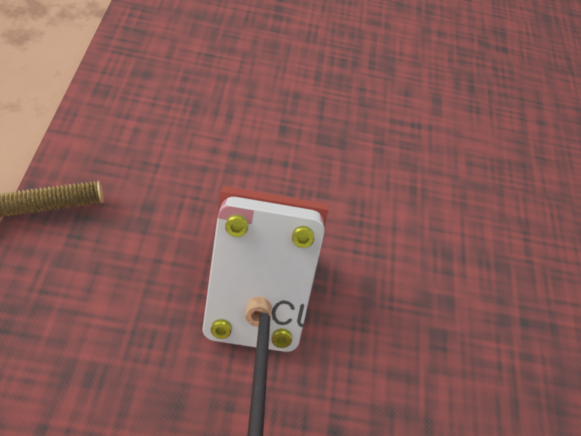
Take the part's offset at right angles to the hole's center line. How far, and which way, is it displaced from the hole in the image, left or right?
2.0 mm right

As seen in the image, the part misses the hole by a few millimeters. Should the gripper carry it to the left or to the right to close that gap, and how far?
To the left, 2.0 mm

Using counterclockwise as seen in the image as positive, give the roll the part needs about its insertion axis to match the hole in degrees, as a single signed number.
-10

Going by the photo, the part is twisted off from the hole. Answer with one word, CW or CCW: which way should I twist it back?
CW

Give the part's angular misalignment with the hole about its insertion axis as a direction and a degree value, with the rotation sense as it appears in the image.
anticlockwise 10 deg

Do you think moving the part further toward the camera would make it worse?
Yes

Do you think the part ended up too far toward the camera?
Yes

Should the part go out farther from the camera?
Yes
